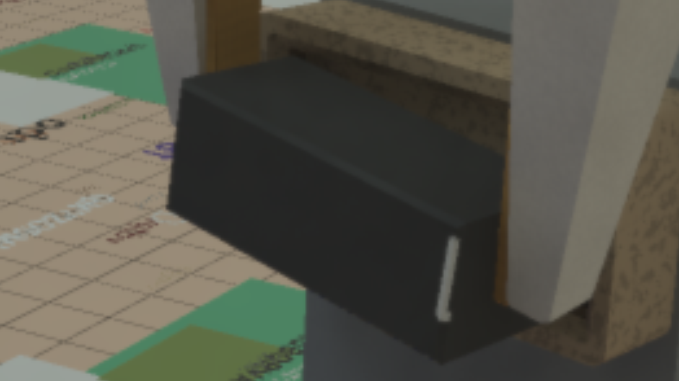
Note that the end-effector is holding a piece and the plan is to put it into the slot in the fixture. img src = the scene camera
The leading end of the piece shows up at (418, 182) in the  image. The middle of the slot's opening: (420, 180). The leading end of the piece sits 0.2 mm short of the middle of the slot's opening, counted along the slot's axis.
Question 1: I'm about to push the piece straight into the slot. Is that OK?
Not yet. Roll the piece 7° counterclockwise, as seen from its back end. Then guide it straight in.
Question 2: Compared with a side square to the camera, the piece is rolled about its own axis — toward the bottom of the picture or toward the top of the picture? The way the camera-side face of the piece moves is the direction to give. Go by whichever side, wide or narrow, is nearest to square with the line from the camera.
down
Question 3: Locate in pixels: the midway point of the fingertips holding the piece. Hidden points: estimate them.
(368, 214)
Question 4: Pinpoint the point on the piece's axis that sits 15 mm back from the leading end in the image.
(333, 207)
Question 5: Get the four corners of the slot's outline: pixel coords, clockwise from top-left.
(278, 49), (591, 143), (576, 324), (271, 212)
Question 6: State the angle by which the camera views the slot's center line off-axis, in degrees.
44
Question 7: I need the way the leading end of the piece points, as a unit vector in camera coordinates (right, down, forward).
[0.60, -0.16, 0.79]
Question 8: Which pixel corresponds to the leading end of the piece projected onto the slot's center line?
(418, 180)
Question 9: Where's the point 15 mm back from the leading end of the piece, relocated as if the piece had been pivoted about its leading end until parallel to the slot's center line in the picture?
(333, 208)
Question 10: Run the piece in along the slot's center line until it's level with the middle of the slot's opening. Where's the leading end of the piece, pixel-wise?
(420, 182)
